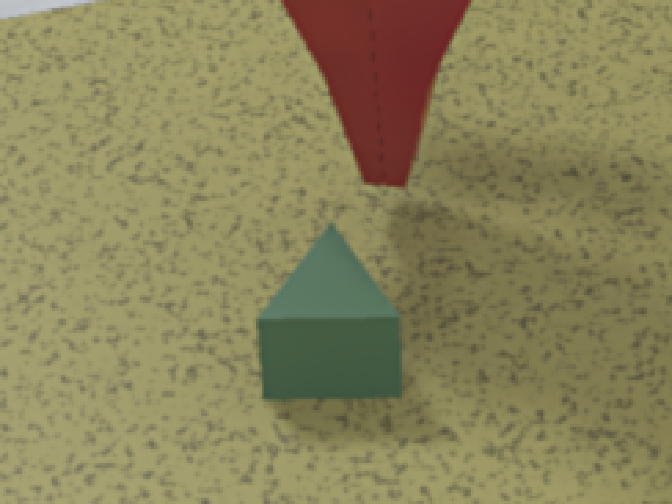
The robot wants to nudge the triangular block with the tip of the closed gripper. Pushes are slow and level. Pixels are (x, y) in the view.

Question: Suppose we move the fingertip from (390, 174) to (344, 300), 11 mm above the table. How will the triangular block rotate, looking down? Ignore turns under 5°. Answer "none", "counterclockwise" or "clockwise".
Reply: counterclockwise
